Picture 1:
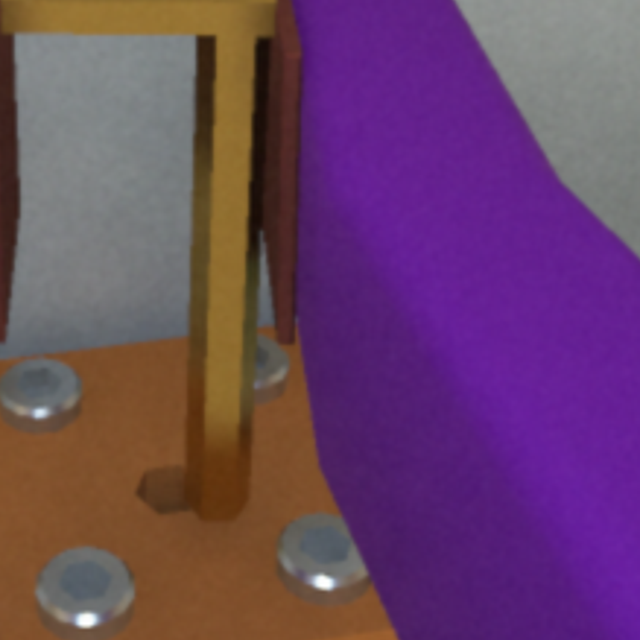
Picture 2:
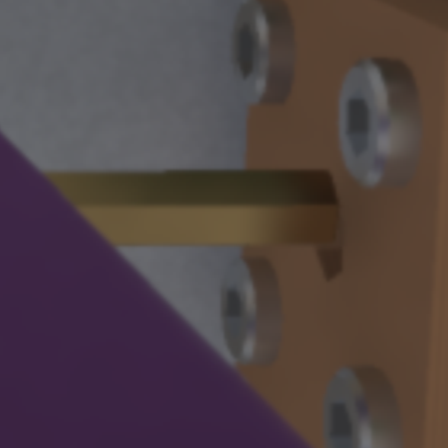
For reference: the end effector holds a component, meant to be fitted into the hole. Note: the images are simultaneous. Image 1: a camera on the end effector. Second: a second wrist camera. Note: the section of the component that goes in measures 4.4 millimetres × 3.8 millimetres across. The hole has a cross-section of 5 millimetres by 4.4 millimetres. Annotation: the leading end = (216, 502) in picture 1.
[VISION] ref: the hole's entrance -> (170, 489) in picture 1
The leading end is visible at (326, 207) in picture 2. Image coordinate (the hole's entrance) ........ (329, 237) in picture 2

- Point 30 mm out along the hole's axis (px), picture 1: (172, 112)
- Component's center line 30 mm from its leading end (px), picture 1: (230, 125)
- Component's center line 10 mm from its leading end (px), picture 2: (136, 208)
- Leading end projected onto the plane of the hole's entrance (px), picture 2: (351, 207)
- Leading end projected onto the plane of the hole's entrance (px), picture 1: (216, 517)
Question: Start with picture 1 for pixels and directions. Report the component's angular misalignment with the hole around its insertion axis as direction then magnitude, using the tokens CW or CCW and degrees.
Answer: CW 12
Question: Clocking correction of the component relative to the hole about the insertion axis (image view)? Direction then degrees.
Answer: CCW 12 deg
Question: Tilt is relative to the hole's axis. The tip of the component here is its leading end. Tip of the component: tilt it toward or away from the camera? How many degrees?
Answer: Toward, 2°
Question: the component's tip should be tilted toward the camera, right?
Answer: yes
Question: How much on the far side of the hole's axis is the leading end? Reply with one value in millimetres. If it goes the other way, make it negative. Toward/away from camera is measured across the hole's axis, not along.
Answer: -2.4
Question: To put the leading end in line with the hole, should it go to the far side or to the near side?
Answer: Far side
